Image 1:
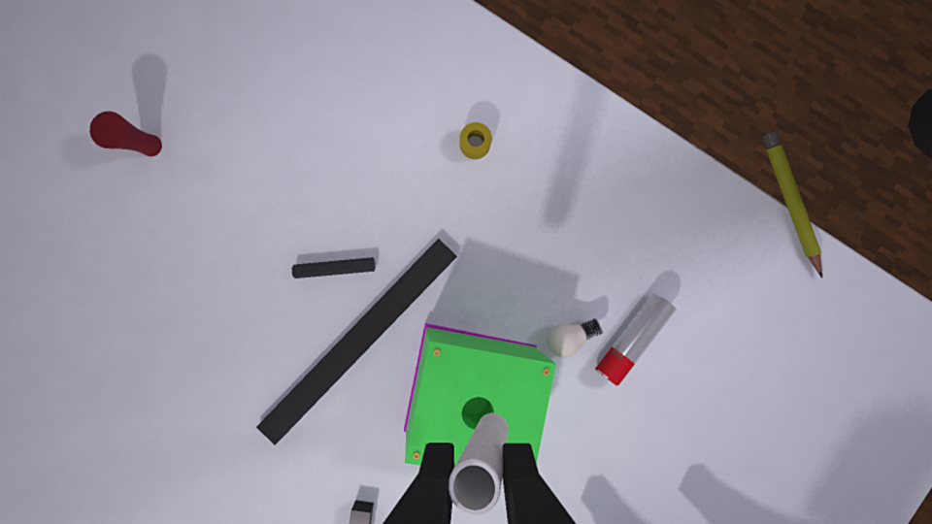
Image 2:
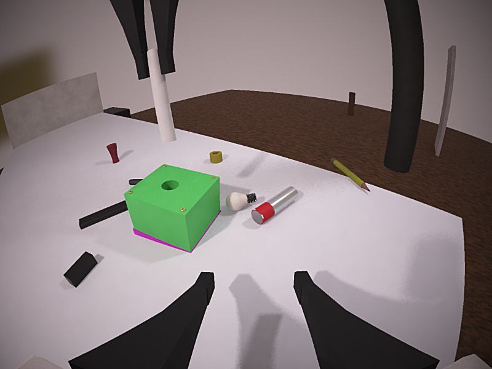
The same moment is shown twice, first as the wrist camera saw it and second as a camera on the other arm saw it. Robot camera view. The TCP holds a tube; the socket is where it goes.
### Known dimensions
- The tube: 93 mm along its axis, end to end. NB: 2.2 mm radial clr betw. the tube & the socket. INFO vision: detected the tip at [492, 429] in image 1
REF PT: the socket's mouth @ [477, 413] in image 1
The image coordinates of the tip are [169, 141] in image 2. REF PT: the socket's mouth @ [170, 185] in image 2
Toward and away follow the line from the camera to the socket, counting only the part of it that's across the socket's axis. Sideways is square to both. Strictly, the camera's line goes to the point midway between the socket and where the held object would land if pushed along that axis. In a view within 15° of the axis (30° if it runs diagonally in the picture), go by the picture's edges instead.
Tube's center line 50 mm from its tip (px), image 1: [485, 452]
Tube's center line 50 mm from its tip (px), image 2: [160, 91]
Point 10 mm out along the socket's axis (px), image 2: [168, 176]
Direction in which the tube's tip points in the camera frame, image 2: [0.15, 0.94, 0.31]
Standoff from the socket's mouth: 45 mm
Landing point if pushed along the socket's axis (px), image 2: [173, 180]
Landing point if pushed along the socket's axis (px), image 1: [479, 398]

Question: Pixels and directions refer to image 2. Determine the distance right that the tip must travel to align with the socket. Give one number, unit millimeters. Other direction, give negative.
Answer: -5

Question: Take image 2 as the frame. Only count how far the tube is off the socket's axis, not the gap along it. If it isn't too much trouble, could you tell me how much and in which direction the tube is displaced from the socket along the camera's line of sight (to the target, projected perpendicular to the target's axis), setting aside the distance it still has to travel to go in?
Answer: 7 mm away from the camera

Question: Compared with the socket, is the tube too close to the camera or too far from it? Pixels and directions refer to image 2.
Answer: Too far

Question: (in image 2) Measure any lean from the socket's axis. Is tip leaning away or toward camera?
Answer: toward

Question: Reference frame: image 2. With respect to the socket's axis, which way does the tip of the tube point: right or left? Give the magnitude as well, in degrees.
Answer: Right, 6°

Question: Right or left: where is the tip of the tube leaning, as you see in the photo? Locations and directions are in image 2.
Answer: right

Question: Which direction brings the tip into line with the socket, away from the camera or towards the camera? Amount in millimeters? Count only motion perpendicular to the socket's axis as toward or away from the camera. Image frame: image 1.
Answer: Away, 8 mm

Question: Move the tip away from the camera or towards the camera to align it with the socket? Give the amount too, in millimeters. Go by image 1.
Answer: Away, 8 mm

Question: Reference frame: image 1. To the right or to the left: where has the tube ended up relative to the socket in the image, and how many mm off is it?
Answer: To the right, 4 mm

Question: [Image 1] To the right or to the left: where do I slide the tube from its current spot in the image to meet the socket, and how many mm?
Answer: To the left, 4 mm
